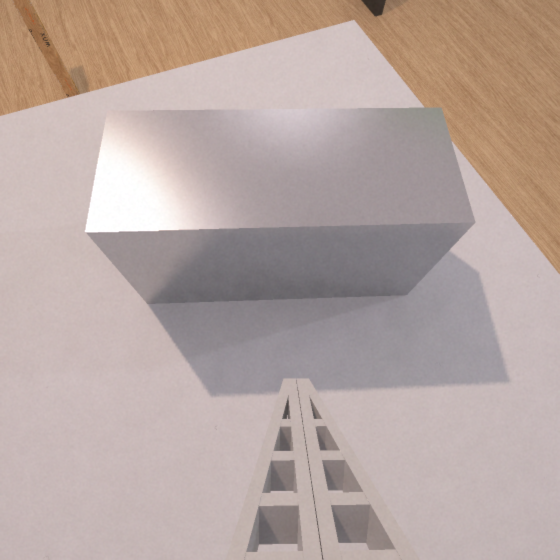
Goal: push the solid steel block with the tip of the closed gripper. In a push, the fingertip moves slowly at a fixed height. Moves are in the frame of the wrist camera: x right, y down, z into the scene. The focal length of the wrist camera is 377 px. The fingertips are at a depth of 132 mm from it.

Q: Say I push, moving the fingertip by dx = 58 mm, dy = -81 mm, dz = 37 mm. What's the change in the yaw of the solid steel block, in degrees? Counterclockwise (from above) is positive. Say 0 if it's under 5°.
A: 16

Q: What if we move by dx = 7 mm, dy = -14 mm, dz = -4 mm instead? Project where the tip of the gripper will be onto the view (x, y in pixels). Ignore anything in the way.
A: (317, 349)

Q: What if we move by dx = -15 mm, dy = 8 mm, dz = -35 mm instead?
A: (243, 454)
